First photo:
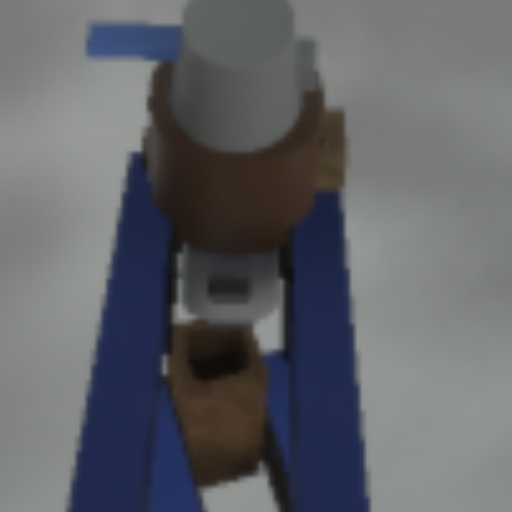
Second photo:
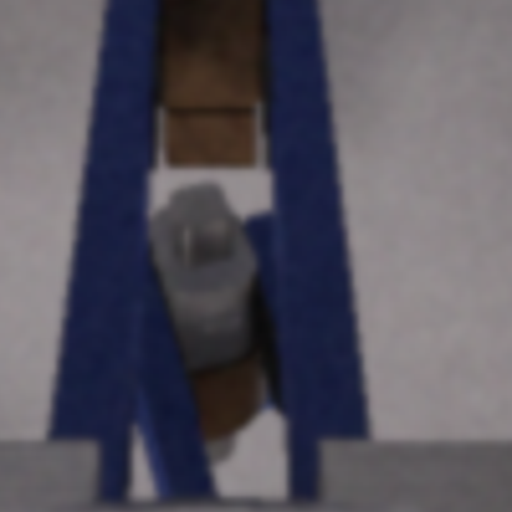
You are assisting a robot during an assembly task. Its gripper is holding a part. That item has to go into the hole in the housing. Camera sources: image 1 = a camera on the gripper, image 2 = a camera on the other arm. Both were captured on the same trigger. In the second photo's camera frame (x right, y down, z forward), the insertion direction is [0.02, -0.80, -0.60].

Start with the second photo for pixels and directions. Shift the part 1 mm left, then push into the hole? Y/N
No. That move goes the wrong way. Turn the part 19 deg counterclockwise, as seen from its back end. Move the part 1 mm right. Then guide it straight in.
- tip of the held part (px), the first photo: (229, 304)
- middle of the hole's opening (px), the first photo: (216, 351)
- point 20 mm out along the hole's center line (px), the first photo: (219, 247)
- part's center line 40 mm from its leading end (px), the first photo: (238, 41)
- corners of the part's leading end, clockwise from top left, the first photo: (202, 279), (258, 281), (257, 328), (199, 327)
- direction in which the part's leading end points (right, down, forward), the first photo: [-0.05, 0.67, 0.74]
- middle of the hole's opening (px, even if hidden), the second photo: (211, 136)
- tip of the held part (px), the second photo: (200, 203)
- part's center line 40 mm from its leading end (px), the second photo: (200, 418)
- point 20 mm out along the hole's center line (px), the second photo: (210, 262)
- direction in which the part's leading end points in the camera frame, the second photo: [0.02, -0.79, -0.61]
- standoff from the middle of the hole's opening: 10 mm
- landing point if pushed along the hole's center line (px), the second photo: (200, 139)
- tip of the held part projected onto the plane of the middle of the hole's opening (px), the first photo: (227, 352)
